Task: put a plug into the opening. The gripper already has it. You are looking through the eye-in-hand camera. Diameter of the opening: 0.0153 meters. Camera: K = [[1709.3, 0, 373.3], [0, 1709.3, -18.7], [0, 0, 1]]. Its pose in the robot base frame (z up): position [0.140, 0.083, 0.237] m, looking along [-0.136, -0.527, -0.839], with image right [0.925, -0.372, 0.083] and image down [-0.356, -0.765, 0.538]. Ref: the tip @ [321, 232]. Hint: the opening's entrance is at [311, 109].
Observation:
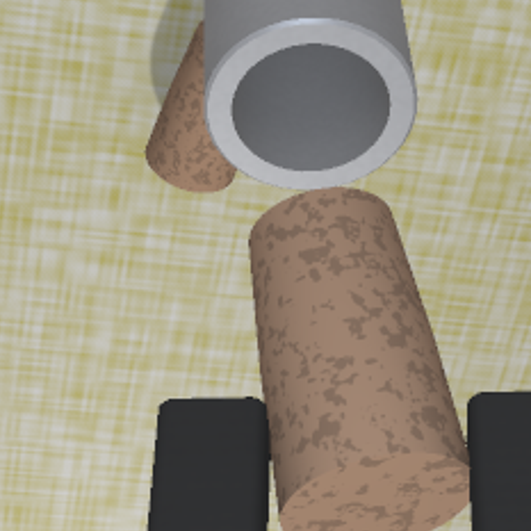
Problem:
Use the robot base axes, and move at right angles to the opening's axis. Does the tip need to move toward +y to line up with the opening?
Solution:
Yes
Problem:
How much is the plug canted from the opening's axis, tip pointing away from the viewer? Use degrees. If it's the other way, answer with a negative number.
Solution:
-14
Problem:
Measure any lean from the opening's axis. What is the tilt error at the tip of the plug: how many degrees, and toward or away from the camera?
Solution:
14° toward the camera
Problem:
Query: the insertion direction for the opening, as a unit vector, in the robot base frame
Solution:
[0.00, 0.00, -1.00]
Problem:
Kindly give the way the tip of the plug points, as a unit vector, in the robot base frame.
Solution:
[-0.02, 0.27, -0.96]
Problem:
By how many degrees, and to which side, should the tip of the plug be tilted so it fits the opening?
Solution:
6° to the right
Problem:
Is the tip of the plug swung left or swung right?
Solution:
It's swung left.
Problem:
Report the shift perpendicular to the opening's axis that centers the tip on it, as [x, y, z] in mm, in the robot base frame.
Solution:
[0.5, 1.4, 0.0]
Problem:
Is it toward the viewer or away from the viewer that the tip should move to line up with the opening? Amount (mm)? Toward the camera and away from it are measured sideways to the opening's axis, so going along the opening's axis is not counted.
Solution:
Toward, 1 mm
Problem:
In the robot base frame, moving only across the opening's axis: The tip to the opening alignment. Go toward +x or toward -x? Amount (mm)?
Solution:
+x, 1 mm
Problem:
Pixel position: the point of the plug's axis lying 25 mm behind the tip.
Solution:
[376, 490]
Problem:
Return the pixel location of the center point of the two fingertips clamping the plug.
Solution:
[367, 419]
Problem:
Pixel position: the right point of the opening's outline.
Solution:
[390, 102]
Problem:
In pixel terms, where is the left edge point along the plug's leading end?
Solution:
[249, 245]
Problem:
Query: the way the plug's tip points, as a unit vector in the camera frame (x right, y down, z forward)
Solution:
[-0.19, -0.72, 0.67]
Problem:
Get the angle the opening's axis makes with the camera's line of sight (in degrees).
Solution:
37°
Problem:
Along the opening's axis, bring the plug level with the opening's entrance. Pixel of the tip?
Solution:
[311, 121]
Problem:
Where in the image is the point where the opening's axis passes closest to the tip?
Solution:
[320, 219]
